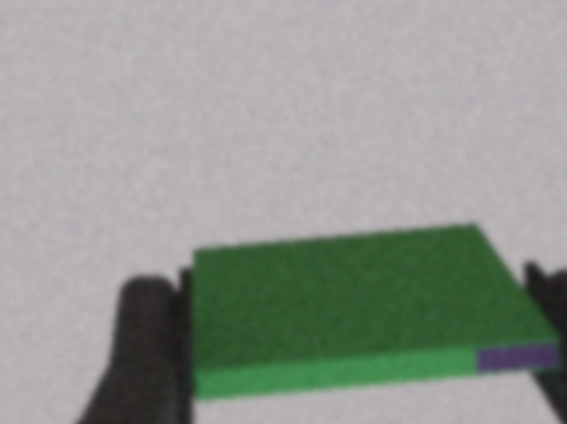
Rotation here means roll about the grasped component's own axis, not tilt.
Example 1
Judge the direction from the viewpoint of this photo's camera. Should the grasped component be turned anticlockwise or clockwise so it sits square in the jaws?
Clockwise
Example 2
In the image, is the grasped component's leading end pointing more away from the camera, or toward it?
Away
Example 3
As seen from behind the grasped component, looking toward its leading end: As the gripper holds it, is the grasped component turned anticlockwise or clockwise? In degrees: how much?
Anticlockwise, 4.4°
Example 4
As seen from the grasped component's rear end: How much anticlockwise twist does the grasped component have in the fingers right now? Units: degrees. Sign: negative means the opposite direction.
4.4
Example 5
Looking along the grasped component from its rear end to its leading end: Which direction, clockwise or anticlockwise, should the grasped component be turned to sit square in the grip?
Clockwise
